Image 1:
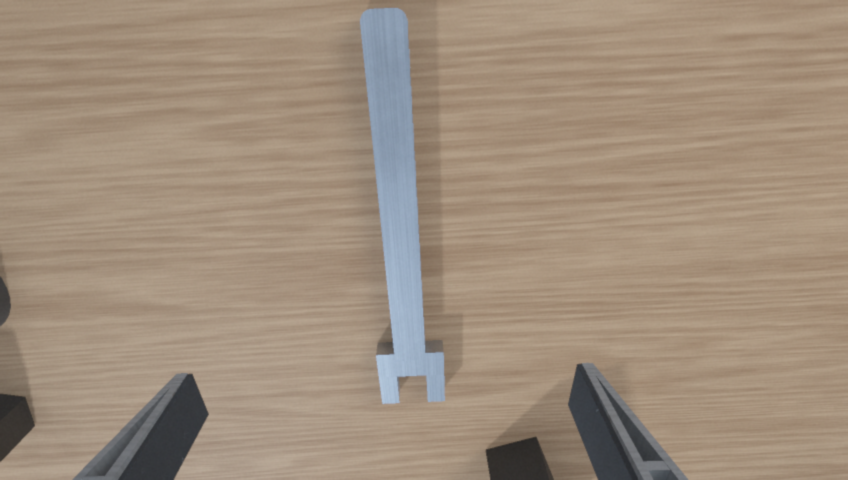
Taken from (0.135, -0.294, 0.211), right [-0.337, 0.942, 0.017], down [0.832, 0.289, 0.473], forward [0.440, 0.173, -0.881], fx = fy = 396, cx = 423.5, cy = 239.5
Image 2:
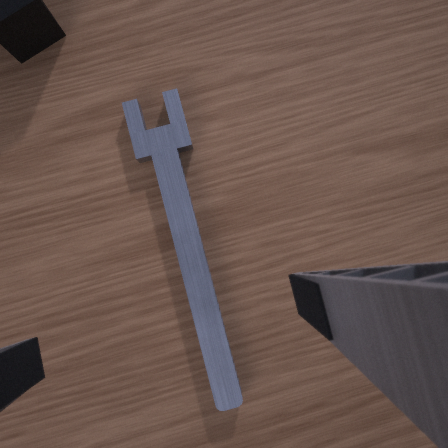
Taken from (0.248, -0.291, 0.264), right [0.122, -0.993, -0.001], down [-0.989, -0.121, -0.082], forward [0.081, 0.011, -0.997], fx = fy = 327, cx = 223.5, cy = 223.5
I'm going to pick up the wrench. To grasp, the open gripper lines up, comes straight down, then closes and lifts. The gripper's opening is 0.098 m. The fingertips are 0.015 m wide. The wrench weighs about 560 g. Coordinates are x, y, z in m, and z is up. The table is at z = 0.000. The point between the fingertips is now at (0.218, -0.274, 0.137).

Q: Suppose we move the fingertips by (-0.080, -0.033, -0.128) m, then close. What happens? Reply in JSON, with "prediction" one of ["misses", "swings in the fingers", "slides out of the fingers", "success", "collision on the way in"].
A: {"prediction": "swings in the fingers"}

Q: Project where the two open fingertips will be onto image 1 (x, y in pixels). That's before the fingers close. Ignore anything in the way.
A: (278, 24) and (498, 19)

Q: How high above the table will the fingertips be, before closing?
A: 0.009 m
